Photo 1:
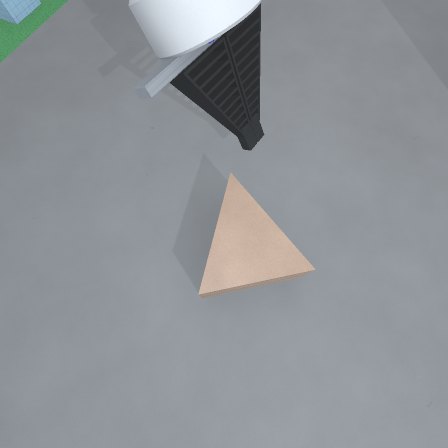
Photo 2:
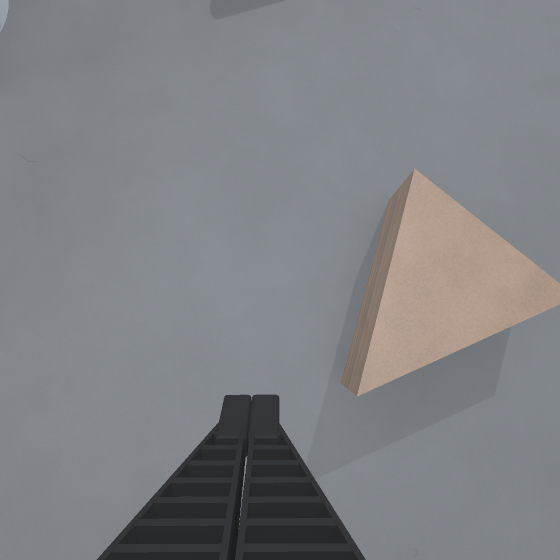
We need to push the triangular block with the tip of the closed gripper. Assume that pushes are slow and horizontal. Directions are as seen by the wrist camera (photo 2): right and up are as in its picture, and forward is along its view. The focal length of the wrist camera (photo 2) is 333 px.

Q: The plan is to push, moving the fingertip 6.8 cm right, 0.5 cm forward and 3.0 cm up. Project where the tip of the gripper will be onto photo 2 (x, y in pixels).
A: (439, 317)

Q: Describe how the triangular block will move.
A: It slides, and turns counterclockwise by about 40° (seen from above).
